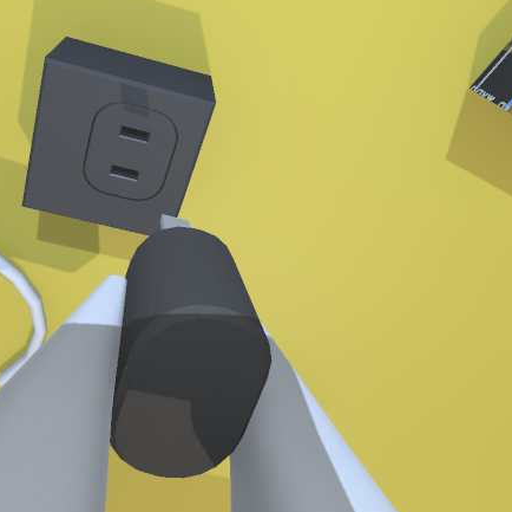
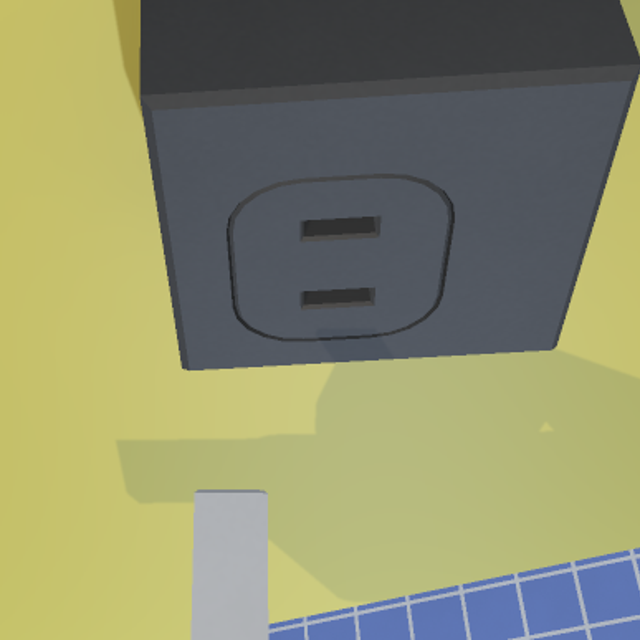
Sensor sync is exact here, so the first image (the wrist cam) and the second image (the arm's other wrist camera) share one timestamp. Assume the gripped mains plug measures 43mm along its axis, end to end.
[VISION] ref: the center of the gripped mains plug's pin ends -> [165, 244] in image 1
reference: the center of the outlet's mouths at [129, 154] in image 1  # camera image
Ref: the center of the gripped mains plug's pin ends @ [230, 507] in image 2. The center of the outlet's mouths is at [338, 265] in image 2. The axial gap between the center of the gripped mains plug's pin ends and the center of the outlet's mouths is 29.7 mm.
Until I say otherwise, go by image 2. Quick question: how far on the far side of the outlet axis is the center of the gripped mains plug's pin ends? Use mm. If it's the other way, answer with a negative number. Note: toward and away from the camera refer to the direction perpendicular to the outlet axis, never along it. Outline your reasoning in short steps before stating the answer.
Image 2: tip at [230, 507], outlet at [338, 265]
Image 1: tip at [165, 244], outlet at [129, 154]
Let g be the gap along the axis, d the offset away from image 2's camera, and s the offset to the right in image 2
s ≈ -12.6 mm
In image 2 it looks 20.9 mm out along the axis: 0.81 g + 0.59 d + 0.04 s = 20.9
In image 1 it looks 18.2 mm out along the axis: 0.48 g - 0.88 d = 18.2
Solving: g = 29.7 mm, d = -4.5 mm
=> -4.5

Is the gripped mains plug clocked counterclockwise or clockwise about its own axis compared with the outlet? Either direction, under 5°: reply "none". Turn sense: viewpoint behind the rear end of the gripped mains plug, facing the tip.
none

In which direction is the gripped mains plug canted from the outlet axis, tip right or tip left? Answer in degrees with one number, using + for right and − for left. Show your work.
Tip at [230, 507]
10 mm back along its center line: [229, 621]
If it were straight, that would be at [235, 615]
The difference has a component of 7.1 px left
At about 11.5 px/mm, that's 7.1 / 11.5 = 0.6 mm
Its rear end leans asin(0.6 / 10) = 3° that way, so its tip points right
=> 3

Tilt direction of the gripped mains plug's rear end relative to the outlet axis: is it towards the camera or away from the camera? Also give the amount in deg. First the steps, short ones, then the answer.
If it were straight, the gripped mains plug would be seen about 65° from end-on
It's seen about 77° from end-on
Its rear end leans 77 - 65 = 12° away from the camera, so its tip points towards the camera
=> 12° away

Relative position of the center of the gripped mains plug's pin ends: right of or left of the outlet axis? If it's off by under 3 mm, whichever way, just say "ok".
left

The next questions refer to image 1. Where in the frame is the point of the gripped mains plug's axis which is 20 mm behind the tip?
[173, 297]

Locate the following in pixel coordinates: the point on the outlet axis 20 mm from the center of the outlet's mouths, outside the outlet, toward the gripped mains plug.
[120, 193]

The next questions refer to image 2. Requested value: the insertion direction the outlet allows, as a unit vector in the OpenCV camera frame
[-0.03, -0.79, 0.62]

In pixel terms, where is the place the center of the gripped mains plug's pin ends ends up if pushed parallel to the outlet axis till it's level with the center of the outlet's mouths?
[220, 249]

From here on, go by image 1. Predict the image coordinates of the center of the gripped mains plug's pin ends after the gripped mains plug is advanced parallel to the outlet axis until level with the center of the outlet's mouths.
[169, 177]
